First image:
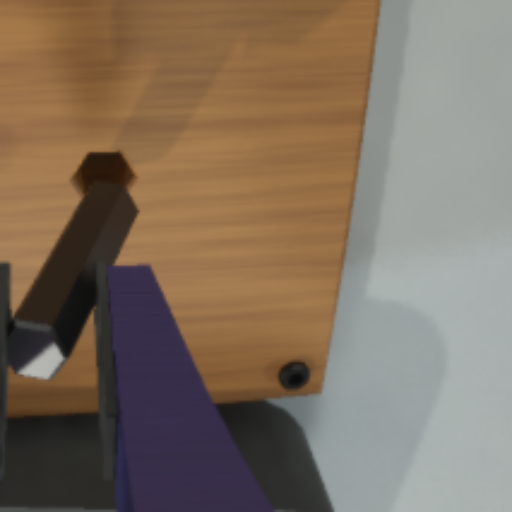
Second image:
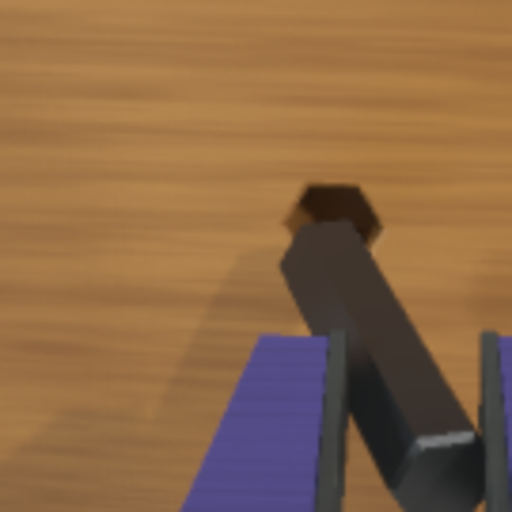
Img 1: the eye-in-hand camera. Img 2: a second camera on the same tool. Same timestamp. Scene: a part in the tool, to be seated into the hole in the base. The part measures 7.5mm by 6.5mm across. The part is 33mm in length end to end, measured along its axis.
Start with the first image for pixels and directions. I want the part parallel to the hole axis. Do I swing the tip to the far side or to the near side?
Near side

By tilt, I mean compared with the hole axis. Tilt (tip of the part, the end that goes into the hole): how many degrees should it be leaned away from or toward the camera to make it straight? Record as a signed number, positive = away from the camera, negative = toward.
-10°

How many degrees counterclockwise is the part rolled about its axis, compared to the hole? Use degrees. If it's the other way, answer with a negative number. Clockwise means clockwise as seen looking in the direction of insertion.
0

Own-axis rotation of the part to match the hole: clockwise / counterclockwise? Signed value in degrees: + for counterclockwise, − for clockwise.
0

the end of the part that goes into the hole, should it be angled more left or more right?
left

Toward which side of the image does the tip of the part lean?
Right
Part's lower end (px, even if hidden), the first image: (109, 205)
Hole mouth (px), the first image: (103, 177)
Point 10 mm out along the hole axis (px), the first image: (114, 219)
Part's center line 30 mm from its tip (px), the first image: (40, 337)
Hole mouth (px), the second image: (333, 228)
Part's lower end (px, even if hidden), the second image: (323, 258)
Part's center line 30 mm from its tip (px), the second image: (433, 459)
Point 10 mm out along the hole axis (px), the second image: (315, 275)
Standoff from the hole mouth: 6.6 mm
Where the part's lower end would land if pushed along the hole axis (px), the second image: (335, 227)
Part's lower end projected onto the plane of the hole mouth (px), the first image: (102, 178)
